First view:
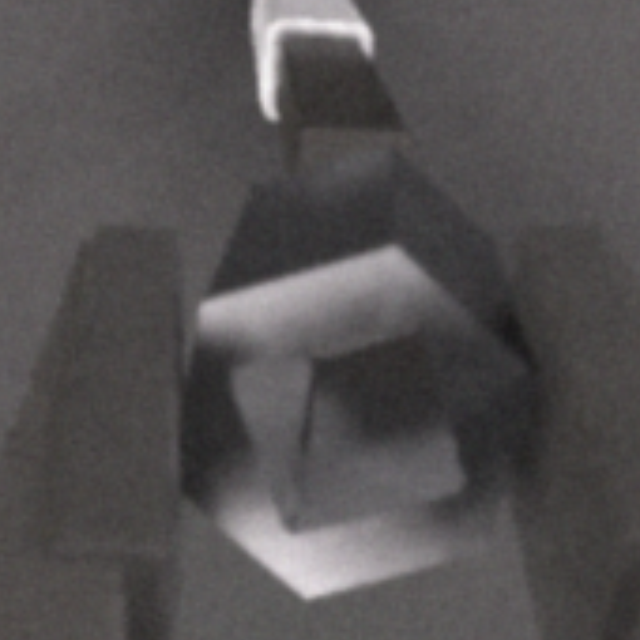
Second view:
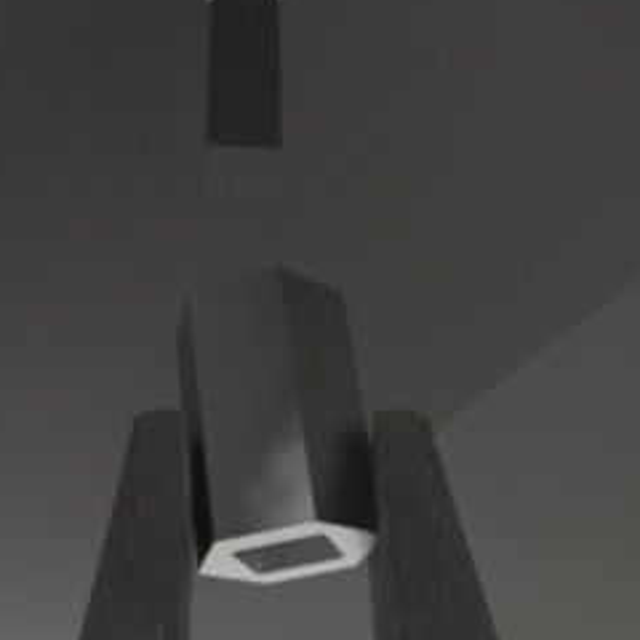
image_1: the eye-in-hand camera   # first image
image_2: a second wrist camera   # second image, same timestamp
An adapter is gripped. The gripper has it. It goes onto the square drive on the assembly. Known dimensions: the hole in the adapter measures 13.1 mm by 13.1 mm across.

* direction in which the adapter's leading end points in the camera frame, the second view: [-0.11, -0.93, 0.34]
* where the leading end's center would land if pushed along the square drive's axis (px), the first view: [333, 187]
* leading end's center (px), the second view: [257, 313]
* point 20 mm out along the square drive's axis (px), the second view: [241, 266]
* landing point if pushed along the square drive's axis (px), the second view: [256, 171]
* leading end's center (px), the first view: [358, 279]
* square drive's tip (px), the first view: [353, 183]
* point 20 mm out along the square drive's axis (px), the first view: [372, 241]
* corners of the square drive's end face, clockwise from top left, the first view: [302, 126], [413, 132], [402, 238], [294, 233]

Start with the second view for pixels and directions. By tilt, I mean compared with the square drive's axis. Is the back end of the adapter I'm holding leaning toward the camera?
No.

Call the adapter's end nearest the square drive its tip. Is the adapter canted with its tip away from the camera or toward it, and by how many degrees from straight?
Tip toward the camera, 5°
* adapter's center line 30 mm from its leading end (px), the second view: [282, 501]

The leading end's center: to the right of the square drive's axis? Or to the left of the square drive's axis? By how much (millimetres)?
right, 2 mm
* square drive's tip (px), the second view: [242, 173]
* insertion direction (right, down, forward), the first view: [0.00, -0.27, 0.96]

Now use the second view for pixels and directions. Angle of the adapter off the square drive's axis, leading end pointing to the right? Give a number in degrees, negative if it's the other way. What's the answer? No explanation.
-6

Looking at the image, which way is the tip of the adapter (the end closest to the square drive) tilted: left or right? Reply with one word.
left

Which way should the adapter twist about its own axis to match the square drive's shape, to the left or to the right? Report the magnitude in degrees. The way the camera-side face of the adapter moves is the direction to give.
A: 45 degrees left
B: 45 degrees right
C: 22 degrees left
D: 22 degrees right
D

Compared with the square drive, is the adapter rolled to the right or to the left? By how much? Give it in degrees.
left, 22 degrees
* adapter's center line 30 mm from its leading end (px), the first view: [351, 391]

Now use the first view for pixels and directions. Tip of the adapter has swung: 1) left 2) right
2

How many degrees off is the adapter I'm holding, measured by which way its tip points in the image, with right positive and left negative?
5°
